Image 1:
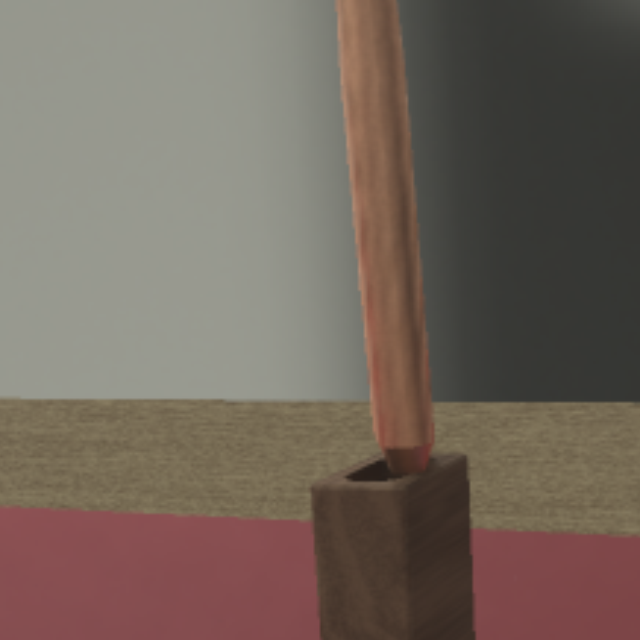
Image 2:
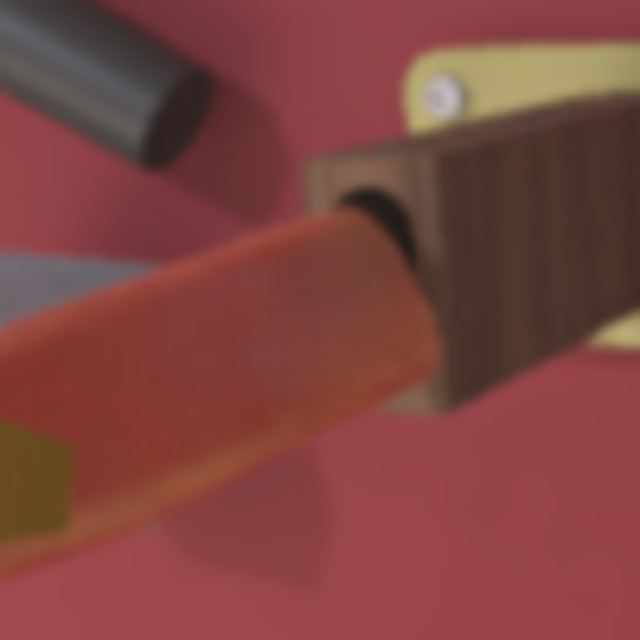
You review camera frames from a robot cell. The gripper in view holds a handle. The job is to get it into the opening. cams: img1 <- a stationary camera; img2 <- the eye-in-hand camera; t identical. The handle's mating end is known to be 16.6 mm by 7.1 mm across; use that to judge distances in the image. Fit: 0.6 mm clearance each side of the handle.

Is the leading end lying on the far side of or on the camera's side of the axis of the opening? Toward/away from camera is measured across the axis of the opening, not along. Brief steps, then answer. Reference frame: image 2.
Image 2: leading end at [395, 288], opening at [374, 286]
Image 1: leading end at [406, 466], opening at [391, 468]
Let g be the gap along the axis, d the offset away from image 2's camera, and s the offset downward in image 2
s ≈ 0.8 mm
In image 2 it looks -1.6 mm out along the axis: 0.48 g + 0.88 d = -1.6
In image 1 it looks 0.1 mm out along the axis: 0.98 g + 0.01 d - 0.18 s = 0.1
Solving: g = 0.3 mm, d = -2.0 mm
Answer: camera's side
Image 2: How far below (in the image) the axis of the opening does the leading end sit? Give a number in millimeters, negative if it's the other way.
0.8
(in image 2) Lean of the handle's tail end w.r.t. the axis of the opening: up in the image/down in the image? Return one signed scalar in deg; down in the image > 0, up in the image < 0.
1
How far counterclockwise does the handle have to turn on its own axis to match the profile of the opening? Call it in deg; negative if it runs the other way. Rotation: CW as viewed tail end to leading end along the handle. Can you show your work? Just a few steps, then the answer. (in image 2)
Across its leading end, its midline runs from [368, 238] to [422, 338]
Matched to the opening, that would run from [391, 232] to [400, 343]
So it's rolled about 27° counterclockwise
Answer: -27
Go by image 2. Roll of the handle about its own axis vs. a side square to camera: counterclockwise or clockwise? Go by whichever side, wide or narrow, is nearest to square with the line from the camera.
counterclockwise
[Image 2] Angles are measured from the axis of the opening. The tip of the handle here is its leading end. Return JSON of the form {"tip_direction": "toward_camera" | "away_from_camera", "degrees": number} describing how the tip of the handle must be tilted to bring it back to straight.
{"tip_direction": "away_from_camera", "degrees": 2}
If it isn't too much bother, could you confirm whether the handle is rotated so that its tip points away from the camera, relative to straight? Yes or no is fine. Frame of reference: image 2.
No
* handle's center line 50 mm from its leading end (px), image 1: [370, 54]
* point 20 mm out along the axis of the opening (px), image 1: [383, 311]
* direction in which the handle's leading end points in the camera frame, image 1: [0.10, 0.94, 0.31]
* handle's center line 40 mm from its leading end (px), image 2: [136, 399]
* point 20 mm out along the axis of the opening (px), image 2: [262, 328]
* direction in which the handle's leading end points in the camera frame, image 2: [0.57, -0.34, 0.75]
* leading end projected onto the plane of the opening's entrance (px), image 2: [397, 287]
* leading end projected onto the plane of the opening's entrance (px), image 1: [406, 468]
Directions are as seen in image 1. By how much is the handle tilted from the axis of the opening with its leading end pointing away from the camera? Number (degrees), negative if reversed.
1
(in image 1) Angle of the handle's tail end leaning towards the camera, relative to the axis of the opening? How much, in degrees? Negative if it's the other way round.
1
